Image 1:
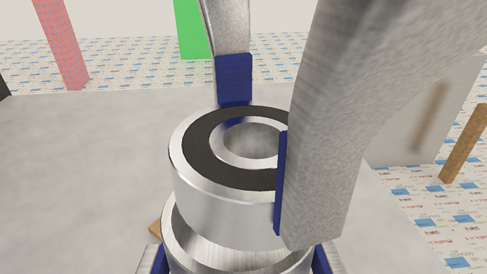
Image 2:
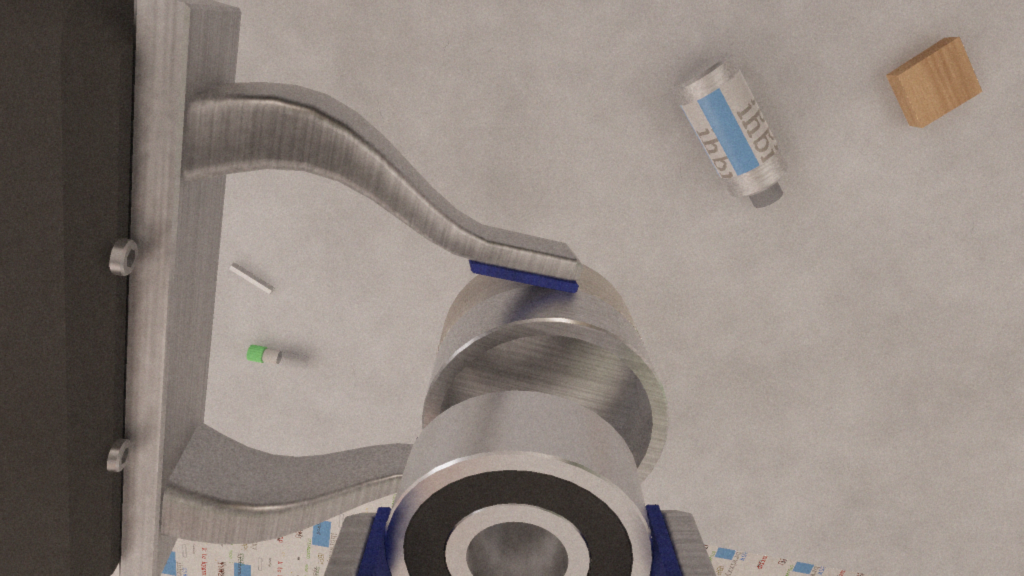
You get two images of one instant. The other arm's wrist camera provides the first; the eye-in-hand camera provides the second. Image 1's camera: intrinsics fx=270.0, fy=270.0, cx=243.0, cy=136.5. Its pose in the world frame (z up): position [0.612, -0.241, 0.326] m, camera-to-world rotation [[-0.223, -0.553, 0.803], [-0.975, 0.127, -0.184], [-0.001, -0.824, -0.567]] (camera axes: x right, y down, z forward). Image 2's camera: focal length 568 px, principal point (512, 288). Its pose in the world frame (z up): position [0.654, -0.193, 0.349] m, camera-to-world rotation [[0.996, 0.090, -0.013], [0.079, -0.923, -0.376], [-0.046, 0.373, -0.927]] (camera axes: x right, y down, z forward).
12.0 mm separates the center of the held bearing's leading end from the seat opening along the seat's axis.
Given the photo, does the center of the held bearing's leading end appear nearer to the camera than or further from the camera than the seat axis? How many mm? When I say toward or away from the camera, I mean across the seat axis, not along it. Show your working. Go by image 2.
Image 2: leading end at (521, 488), seat at (545, 430)
Image 1: leading end at (251, 183), seat at (239, 208)
Let g be the gap along the axis, d the offset away from image 2's camera, and s the offset to the right in image 2
s ≈ -4.4 mm
In image 2 it looks 8.3 mm out along the axis: 0.6 g + 0.8 d + 0.03 s = 8.3
In image 1 it looks 2.9 mm across the axis (right is positive): 0.94 d - 0.33 s = 2.9
Solving: g = 12.0 mm, d = 1.5 mm
So: 1.5 mm further
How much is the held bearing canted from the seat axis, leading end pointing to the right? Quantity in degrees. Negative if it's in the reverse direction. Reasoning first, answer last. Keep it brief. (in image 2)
Leading end at (521, 488)
10 mm back along its center line: (518, 542)
If it were straight, that would be at (522, 541)
The difference has a component of 4.2 px to the left
At about 7.36 px/mm, that's 4.2 / 7.36 = 0.6 mm
Its back end leans asin(0.6 / 10) = 3° that way, so its leading end points to the right
So: 3
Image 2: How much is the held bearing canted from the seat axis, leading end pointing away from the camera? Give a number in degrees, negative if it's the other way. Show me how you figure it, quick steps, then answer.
If it were straight, the held bearing would be seen about 42° from end-on
It's seen about 43° from end-on
Its back end leans 43 - 42 = 1° further from the camera, so its leading end points nearer to the camera
So: -1
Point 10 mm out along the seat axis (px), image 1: (239, 179)
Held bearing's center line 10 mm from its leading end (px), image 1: (253, 149)
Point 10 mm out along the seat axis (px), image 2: (548, 470)
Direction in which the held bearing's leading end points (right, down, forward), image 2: [0.06, -0.40, 0.91]
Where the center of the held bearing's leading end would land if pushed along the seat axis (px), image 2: (520, 439)
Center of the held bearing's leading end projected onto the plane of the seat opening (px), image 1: (250, 218)
